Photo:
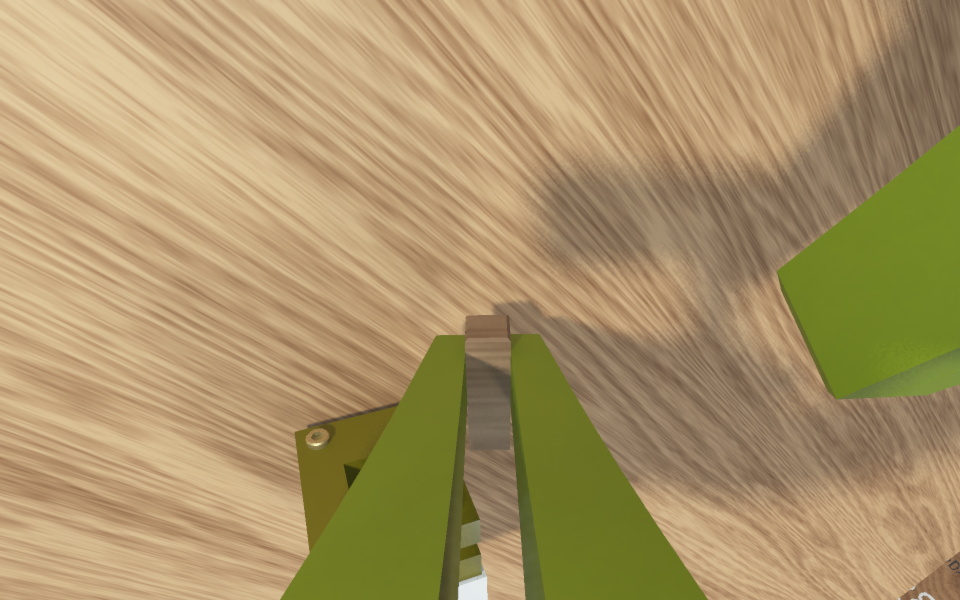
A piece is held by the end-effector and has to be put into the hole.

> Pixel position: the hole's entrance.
(370, 474)
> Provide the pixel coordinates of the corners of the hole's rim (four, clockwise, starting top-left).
(343, 463), (389, 451), (399, 486), (350, 500)
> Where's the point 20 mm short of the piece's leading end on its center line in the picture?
(488, 376)
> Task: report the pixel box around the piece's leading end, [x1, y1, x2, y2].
[472, 424, 507, 450]
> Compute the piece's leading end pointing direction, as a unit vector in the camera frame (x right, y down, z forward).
[0.02, 0.84, 0.54]
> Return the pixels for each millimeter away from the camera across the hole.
3.3
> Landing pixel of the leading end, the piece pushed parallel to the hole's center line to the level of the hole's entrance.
(489, 437)
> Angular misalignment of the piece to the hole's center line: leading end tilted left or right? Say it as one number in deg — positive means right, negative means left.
0.0
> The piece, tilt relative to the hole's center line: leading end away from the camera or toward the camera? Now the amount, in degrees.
0.0°
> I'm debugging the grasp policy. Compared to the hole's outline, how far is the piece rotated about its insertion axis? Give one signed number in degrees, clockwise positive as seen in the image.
19.4°
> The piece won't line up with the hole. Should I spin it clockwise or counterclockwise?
Spin it 19.4° counterclockwise.
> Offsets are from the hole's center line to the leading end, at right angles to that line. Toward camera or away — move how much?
7.4 mm toward the camera.
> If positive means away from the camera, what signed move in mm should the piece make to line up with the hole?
-7.4 mm
